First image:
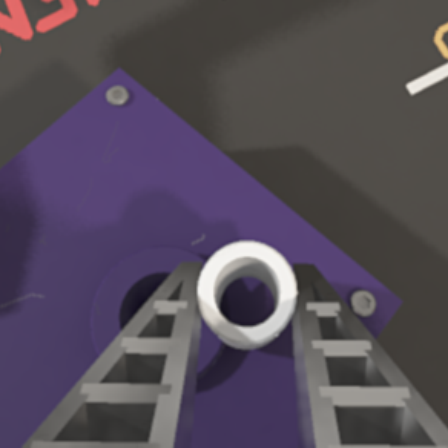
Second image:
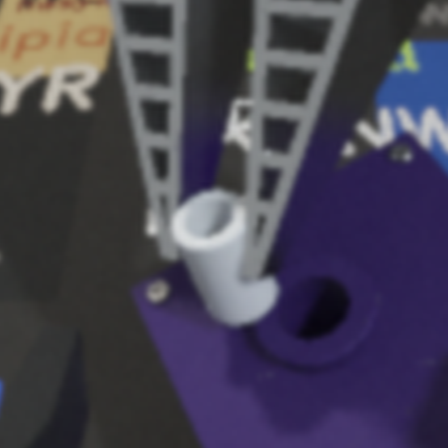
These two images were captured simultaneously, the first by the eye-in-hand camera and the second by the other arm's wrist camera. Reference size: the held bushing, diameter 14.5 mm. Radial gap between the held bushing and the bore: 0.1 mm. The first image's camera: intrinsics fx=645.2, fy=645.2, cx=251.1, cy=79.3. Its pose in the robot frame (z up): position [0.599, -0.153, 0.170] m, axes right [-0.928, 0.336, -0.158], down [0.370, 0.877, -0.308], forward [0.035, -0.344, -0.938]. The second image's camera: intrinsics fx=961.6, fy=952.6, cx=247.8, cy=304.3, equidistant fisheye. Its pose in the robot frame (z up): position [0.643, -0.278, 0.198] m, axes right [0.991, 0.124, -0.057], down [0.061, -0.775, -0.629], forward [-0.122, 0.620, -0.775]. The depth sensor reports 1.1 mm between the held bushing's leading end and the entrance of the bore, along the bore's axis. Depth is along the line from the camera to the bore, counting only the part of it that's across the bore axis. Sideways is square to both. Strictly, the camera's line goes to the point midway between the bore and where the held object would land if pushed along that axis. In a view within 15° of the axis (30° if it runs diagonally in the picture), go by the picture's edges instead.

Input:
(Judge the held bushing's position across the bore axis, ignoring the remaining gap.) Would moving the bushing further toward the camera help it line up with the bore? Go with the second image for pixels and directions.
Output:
Yes
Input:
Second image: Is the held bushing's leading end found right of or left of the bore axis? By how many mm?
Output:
left, 11.0 mm
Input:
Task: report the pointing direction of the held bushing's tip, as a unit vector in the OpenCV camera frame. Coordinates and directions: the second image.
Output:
[0.25, 0.60, 0.76]
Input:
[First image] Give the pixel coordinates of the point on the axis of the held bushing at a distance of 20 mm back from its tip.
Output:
x=247, y=293
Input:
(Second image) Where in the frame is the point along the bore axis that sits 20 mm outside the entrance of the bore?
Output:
x=283, y=251
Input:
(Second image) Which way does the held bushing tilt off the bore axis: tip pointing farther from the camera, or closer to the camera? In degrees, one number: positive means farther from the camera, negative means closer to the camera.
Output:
-3.4
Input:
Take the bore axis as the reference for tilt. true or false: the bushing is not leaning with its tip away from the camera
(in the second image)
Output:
true
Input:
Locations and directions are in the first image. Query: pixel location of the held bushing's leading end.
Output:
x=247, y=305
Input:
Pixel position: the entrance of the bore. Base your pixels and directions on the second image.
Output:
x=313, y=307
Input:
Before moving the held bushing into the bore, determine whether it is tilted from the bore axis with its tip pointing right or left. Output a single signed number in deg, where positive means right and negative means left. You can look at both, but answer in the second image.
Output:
-6.5
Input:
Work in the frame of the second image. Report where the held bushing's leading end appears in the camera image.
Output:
x=241, y=294
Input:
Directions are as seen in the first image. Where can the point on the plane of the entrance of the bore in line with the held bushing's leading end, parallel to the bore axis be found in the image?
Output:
x=247, y=306
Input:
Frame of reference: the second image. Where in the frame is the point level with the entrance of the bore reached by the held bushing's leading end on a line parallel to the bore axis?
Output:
x=243, y=297
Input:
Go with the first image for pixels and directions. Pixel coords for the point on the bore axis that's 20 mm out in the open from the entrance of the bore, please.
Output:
x=149, y=286
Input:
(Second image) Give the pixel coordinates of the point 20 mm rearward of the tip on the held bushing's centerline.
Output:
x=214, y=230
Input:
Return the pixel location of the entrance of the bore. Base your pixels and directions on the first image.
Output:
x=160, y=313
